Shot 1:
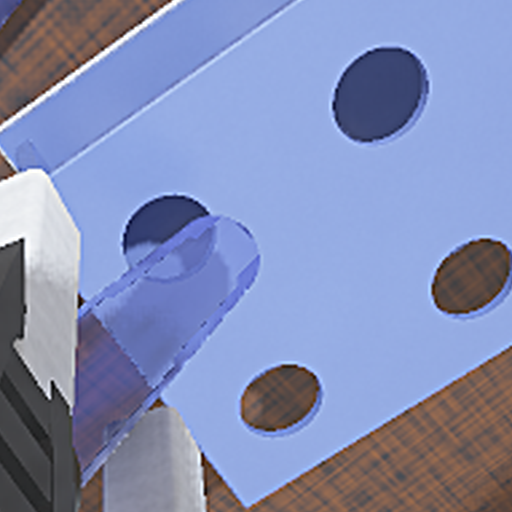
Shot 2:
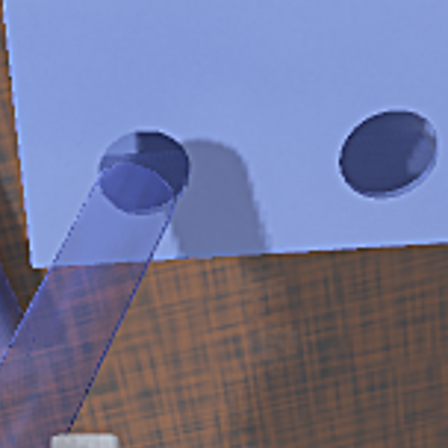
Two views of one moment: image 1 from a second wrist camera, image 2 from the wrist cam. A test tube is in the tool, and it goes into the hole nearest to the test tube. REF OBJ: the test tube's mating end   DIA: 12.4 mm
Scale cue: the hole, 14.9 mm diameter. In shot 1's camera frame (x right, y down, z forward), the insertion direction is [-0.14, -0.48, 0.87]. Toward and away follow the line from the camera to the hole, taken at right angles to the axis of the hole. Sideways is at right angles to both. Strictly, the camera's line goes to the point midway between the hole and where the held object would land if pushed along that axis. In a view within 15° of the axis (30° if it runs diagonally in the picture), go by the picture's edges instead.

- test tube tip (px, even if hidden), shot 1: (217, 257)
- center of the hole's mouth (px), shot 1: (169, 240)
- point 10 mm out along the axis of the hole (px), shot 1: (184, 266)
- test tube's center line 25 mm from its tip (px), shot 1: (164, 308)
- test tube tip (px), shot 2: (137, 190)
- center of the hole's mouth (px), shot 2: (144, 173)
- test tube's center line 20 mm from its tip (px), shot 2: (86, 293)
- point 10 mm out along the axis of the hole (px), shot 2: (145, 201)
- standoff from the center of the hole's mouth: 15.6 mm
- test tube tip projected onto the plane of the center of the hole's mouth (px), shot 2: (136, 146)
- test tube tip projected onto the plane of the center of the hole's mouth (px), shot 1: (191, 217)
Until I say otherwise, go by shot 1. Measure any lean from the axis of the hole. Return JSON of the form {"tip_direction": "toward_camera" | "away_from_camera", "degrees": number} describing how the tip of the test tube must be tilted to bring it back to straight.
{"tip_direction": "toward_camera", "degrees": 23}
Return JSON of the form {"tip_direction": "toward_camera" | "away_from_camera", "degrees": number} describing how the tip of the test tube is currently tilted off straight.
{"tip_direction": "away_from_camera", "degrees": 23}
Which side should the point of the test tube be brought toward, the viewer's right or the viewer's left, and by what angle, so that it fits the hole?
The viewer's left, 21°
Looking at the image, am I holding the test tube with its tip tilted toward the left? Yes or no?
No
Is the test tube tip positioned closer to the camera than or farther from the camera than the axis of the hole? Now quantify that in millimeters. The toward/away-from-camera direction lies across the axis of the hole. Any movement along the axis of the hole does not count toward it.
1.3 mm closer
